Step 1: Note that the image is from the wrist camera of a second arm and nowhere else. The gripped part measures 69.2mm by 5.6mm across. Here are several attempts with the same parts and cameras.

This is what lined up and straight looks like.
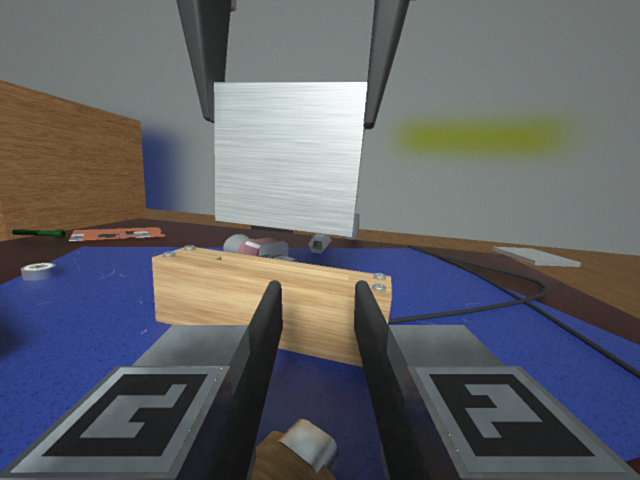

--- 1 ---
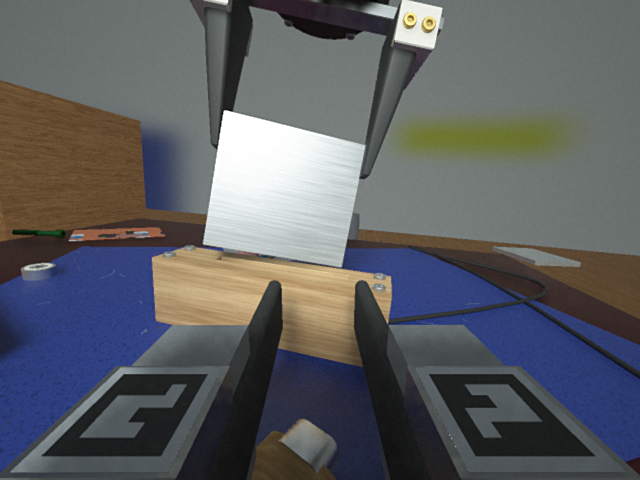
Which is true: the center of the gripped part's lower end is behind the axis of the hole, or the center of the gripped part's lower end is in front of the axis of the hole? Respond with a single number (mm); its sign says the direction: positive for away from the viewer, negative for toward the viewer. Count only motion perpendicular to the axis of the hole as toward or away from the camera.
3.1

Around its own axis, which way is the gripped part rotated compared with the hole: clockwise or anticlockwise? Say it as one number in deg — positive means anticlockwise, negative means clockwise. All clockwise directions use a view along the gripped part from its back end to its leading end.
21

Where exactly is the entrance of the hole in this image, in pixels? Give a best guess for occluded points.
(279, 267)

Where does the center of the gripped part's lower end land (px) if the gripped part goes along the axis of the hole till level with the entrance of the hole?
(274, 265)

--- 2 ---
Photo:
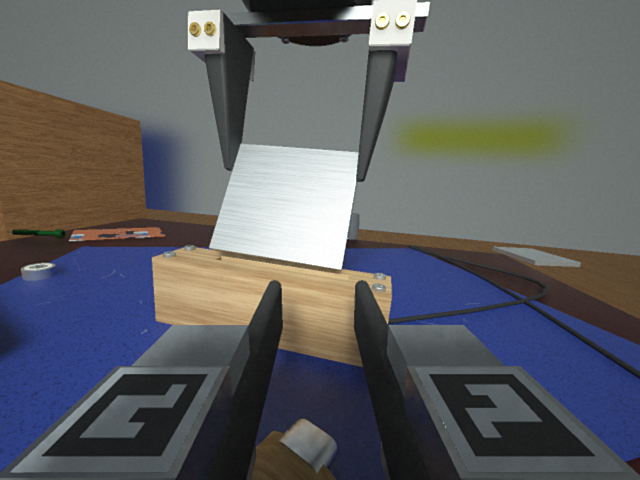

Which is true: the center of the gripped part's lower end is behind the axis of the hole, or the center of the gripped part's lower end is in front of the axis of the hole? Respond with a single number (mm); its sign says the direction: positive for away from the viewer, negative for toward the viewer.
1.2

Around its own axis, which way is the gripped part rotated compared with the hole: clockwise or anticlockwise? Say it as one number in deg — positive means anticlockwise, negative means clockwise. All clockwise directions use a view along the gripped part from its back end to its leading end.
1

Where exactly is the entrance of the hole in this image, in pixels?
(279, 267)

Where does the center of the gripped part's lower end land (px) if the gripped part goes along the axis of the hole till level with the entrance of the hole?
(272, 266)

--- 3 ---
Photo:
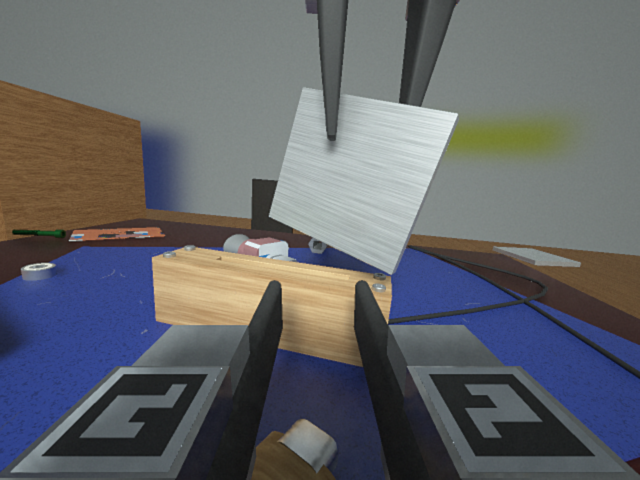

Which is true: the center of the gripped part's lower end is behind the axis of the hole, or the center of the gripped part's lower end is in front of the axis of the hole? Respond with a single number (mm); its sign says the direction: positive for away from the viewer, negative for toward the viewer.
-6.1

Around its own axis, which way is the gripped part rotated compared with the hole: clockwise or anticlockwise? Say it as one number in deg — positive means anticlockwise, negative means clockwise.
-18

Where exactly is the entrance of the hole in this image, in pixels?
(279, 267)

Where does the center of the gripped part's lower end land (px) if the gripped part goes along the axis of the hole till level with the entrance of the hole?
(322, 273)

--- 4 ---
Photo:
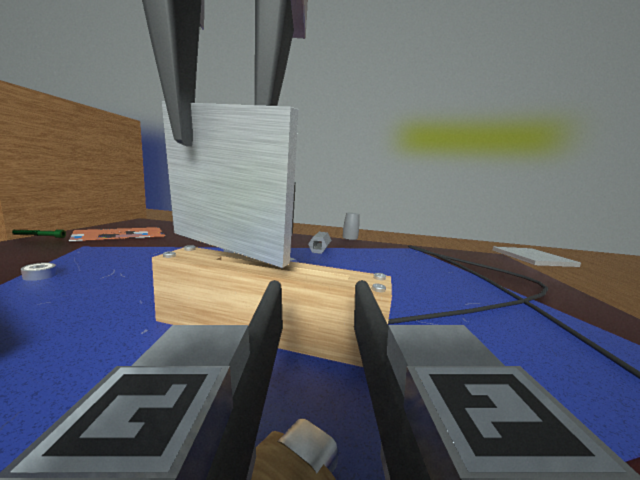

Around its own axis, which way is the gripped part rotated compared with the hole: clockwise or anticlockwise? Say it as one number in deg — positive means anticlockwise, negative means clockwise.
-13

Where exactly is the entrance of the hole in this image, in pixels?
(279, 267)

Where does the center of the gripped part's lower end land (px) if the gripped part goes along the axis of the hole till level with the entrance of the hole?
(227, 263)

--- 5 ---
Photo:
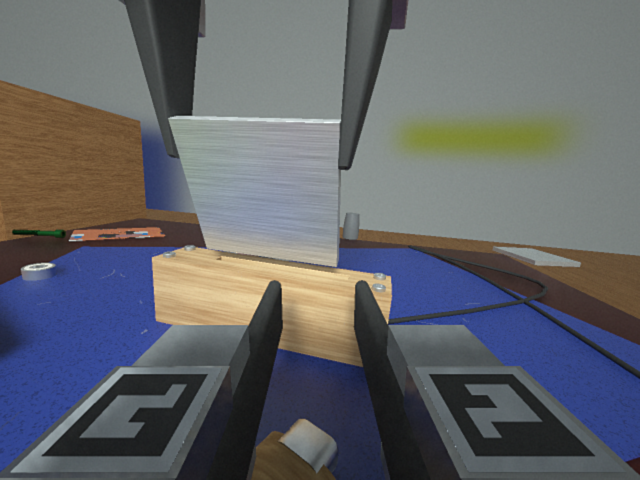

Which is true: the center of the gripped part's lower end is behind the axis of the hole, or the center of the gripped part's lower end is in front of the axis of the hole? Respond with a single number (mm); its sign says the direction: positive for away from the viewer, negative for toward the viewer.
2.9

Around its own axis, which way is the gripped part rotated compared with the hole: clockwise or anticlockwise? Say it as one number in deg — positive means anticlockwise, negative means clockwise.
0

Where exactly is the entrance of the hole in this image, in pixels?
(279, 267)

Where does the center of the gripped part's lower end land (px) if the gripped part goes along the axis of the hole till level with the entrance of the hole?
(270, 265)

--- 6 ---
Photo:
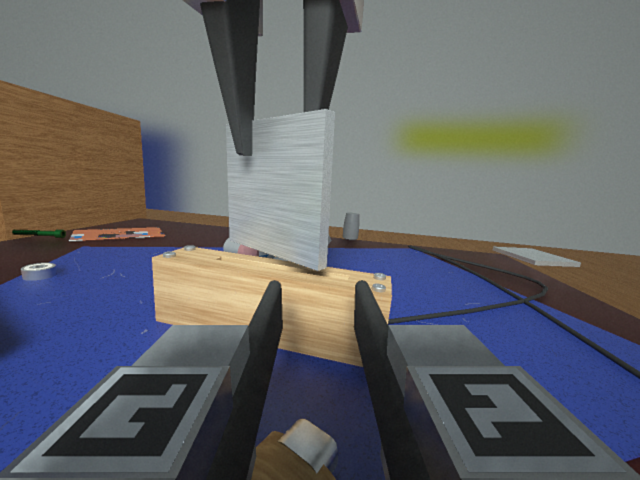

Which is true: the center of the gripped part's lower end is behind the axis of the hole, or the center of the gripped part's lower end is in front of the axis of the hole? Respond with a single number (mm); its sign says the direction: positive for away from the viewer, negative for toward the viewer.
4.5

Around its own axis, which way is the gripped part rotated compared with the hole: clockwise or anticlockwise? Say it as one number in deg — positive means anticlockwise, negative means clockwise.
-28

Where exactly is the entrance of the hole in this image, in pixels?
(279, 267)

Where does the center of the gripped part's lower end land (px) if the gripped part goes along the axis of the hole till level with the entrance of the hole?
(270, 264)

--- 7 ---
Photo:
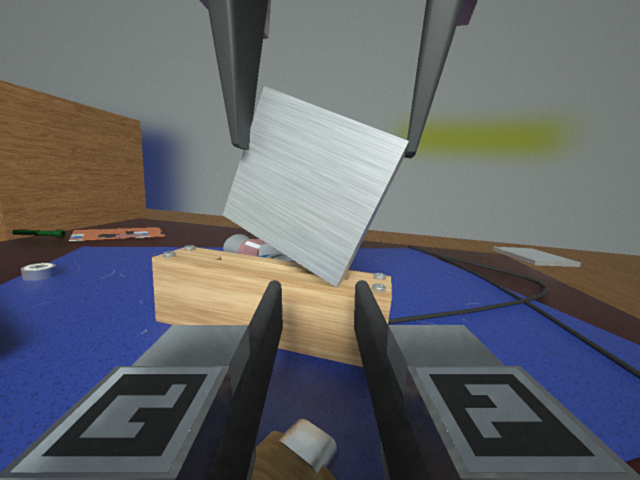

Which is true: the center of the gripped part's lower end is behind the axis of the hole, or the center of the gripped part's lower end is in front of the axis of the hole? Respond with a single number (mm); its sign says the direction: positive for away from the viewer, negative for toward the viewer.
-5.1

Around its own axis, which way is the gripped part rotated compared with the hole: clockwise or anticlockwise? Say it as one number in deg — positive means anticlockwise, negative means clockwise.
-13

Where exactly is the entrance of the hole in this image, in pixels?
(279, 267)

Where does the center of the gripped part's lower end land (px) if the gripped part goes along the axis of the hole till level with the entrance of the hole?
(276, 270)
